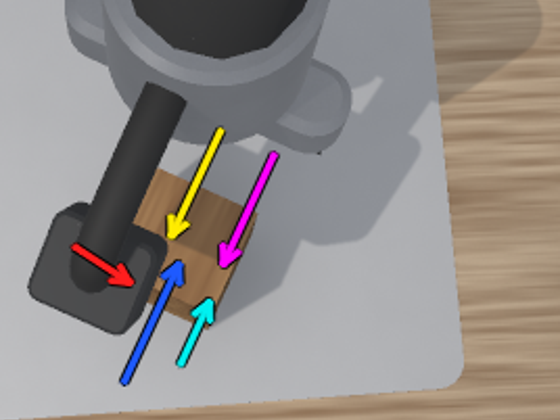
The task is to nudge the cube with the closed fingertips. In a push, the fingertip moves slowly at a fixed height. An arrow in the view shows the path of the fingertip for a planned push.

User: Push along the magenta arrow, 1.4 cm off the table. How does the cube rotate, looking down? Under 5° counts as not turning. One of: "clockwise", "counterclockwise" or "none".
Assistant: clockwise
